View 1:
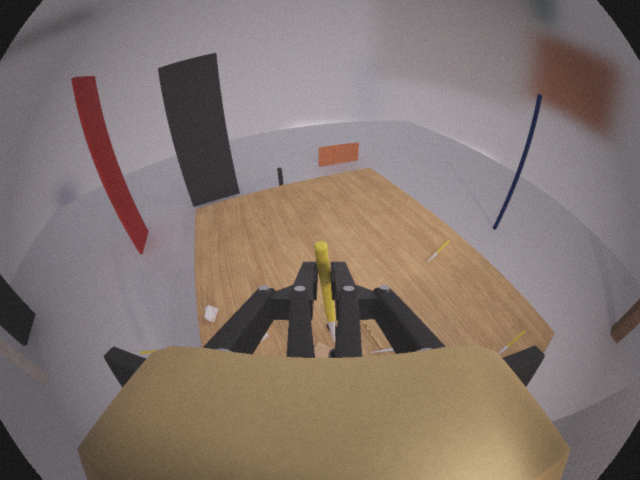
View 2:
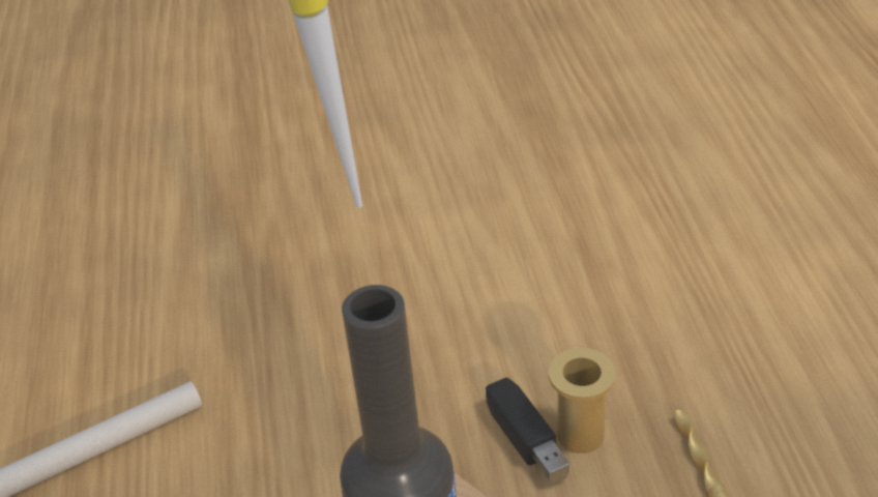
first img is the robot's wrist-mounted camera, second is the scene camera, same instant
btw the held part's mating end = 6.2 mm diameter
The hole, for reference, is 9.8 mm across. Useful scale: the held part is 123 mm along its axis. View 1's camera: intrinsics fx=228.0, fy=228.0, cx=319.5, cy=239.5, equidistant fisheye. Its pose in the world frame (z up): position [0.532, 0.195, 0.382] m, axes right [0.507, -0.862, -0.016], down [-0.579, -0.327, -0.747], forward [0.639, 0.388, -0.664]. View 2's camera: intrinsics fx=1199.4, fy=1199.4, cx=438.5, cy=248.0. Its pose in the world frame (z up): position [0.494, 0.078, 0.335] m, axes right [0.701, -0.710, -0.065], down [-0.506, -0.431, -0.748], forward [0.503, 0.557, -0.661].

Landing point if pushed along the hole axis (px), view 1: (333, 350)
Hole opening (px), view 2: (372, 305)
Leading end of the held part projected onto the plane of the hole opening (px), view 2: (371, 290)
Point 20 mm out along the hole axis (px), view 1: (336, 347)
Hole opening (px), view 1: (335, 354)
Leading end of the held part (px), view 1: (334, 341)
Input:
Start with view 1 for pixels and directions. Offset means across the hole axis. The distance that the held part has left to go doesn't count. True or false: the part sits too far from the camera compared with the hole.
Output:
True
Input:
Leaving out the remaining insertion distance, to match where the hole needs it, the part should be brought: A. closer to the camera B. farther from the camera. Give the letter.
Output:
A
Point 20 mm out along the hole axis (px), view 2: (362, 233)
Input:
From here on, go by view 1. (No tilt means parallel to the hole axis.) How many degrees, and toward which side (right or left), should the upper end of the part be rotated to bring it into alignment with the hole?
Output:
5° to the right
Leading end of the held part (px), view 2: (359, 205)
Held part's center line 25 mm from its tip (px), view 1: (332, 330)
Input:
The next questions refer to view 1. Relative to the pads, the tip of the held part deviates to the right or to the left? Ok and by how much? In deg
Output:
Right, 5°
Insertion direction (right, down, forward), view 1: [0.02, 0.75, 0.66]
